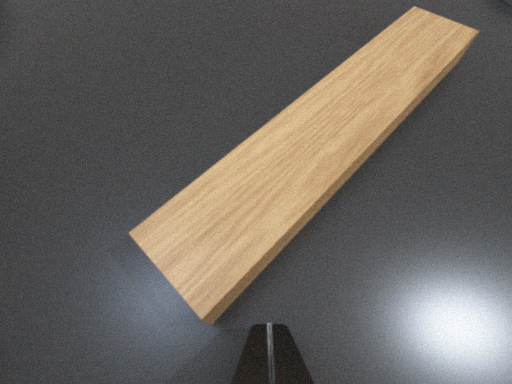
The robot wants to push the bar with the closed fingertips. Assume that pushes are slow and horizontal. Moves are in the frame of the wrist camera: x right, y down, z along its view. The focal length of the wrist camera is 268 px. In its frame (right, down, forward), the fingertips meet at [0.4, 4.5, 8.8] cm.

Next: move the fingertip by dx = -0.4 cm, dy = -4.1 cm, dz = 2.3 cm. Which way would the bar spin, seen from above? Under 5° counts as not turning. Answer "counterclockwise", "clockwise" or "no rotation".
clockwise

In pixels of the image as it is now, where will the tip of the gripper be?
[256, 202]

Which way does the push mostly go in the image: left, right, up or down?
up

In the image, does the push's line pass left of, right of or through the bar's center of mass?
Left of it

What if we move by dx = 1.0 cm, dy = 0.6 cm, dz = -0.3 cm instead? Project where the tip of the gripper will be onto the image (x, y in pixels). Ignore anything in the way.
[301, 352]

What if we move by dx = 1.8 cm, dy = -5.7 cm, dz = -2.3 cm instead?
[347, 144]

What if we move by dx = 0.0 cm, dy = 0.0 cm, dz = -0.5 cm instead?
[269, 337]

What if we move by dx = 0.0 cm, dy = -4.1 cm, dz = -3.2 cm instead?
[276, 212]
